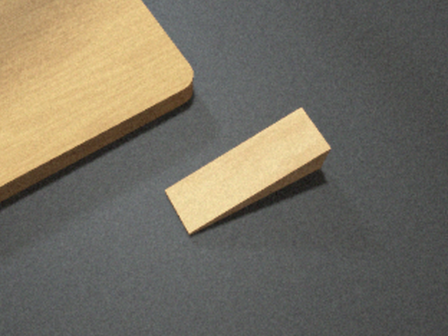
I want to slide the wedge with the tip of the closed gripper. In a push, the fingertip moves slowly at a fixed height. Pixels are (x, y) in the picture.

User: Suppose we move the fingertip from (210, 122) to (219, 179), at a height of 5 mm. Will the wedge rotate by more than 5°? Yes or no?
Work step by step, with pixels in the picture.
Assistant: In the picture, it goes mostly down.
The center of mass is at (261, 165).
The push's line passes left of the center of mass.
Pushing down, left of the center of mass, turns it counterclockwise.
Answer: Yes
